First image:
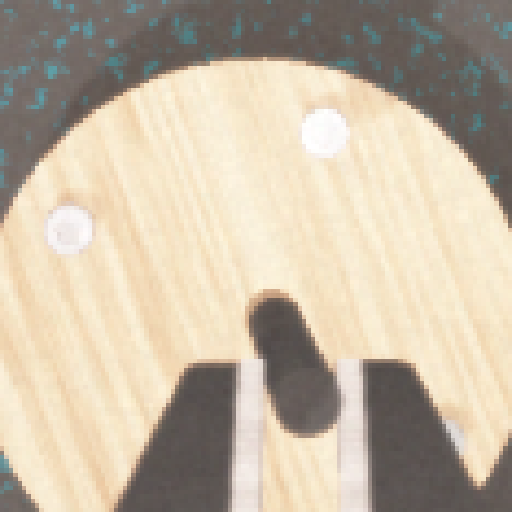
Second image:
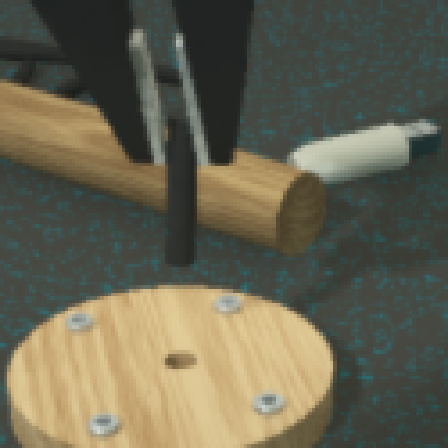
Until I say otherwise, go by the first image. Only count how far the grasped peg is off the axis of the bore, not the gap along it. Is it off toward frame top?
Yes
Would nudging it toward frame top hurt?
Yes
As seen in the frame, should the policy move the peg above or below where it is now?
Below
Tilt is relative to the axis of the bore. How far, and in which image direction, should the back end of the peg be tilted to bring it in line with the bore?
4° to the left
